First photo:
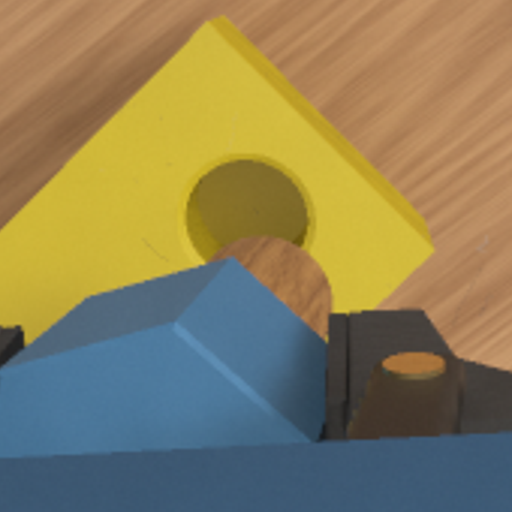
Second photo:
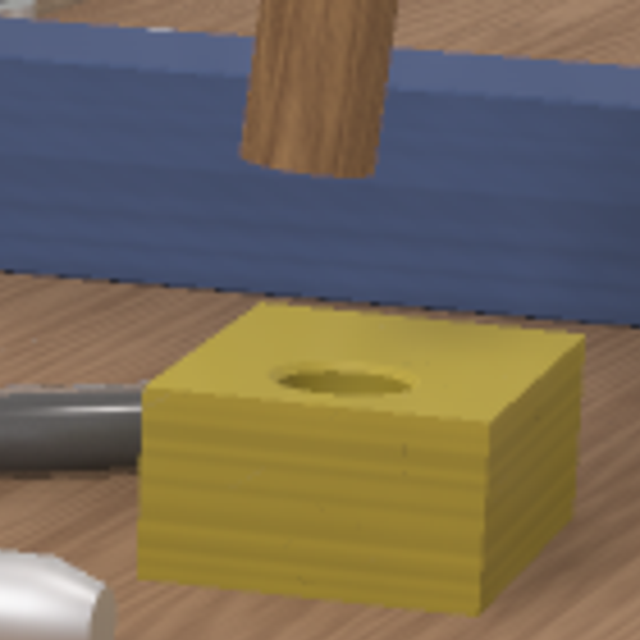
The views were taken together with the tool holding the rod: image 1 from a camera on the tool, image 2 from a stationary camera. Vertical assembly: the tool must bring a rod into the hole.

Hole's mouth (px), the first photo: (246, 221)
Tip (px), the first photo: (264, 303)
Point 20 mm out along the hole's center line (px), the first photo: (234, 252)
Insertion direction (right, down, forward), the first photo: [-0.11, -0.28, 0.95]
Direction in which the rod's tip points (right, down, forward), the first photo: [-0.01, -0.27, 0.96]
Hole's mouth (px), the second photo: (344, 377)
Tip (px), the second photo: (307, 164)
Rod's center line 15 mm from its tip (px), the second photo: (323, 42)
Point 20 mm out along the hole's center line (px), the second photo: (352, 218)
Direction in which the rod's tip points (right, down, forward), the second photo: [-0.13, 0.93, 0.35]
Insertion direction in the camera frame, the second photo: [-0.04, 0.92, 0.39]
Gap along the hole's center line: 25.9 mm
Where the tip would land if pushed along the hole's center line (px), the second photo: (297, 371)
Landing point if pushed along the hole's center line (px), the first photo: (275, 257)
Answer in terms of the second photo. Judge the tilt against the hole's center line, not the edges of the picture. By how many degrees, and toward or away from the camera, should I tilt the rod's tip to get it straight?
3 degrees, away from the camera.
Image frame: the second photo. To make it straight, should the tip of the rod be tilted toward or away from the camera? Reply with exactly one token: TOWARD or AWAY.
AWAY
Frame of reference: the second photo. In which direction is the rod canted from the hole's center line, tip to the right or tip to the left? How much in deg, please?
Left, 5°
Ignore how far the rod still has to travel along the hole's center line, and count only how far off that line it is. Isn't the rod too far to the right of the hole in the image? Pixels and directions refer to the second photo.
No
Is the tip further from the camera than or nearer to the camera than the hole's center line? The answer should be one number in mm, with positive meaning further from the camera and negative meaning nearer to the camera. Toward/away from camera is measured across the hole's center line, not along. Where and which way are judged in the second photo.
2.4
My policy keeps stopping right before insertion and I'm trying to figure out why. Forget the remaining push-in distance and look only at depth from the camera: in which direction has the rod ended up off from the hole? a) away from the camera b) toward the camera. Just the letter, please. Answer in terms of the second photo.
a
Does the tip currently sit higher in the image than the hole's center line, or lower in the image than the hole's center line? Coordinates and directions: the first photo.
Lower
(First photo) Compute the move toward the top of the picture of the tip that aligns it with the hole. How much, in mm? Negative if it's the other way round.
5.2
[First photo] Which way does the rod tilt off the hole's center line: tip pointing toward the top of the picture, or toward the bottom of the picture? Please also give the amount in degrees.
Down, 1°
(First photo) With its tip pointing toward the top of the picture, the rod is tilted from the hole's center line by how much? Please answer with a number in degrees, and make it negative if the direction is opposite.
-1
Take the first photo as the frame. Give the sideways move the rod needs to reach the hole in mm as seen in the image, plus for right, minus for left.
-3.8 mm
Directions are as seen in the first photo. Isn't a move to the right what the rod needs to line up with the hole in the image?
No
